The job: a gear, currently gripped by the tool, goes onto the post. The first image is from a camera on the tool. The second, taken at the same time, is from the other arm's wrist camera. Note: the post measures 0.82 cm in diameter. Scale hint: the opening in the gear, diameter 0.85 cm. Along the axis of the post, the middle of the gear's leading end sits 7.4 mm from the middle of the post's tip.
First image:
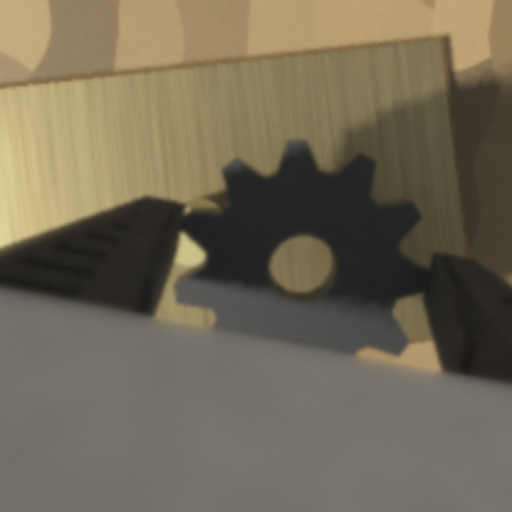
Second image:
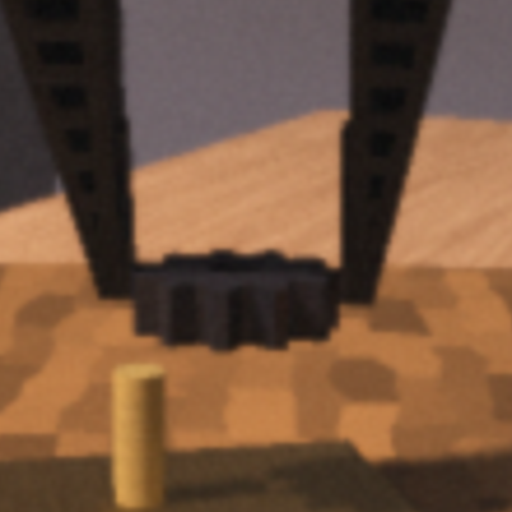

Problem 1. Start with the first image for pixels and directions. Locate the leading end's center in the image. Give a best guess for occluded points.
(300, 260)
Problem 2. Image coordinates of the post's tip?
(191, 237)
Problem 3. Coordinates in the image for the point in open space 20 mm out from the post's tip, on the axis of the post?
(180, 253)
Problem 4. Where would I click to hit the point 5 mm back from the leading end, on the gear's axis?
(301, 265)
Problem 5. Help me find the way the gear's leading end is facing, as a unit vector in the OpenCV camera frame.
[-0.05, 0.02, 1.00]
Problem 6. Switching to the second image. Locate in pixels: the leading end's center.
(235, 327)
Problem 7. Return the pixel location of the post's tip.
(139, 370)
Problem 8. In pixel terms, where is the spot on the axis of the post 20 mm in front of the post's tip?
(137, 249)
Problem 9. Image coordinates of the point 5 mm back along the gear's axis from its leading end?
(235, 297)
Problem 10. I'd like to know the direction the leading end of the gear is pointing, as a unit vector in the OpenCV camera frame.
[0.01, 0.95, 0.31]
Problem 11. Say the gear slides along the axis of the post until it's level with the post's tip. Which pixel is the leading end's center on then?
(235, 372)
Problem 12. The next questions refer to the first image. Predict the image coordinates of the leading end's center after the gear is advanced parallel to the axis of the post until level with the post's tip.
(298, 254)
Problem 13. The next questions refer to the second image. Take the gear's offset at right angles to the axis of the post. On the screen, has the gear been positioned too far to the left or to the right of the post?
It has been positioned too far to the right.
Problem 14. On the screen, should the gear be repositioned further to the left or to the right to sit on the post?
It should be repositioned further to the left.
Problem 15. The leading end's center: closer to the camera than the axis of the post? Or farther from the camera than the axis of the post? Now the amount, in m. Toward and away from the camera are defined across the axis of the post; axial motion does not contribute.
closer, 0.001 m
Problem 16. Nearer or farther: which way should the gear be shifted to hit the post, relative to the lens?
Farther
